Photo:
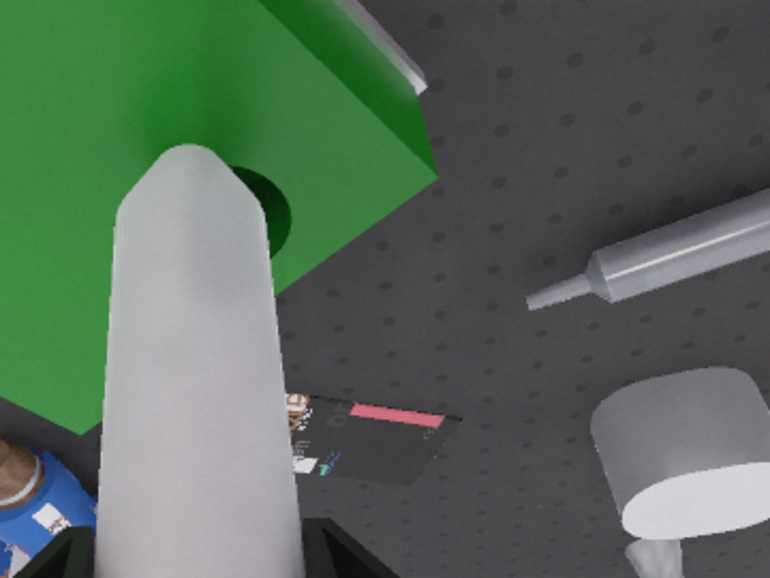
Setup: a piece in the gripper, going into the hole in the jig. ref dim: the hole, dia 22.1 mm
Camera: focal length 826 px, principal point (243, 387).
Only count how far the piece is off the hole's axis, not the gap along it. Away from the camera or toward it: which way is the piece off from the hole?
toward
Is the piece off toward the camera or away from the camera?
toward the camera
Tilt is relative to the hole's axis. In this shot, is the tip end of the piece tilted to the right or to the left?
It's tilted to the left.
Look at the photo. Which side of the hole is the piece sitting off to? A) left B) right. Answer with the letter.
A
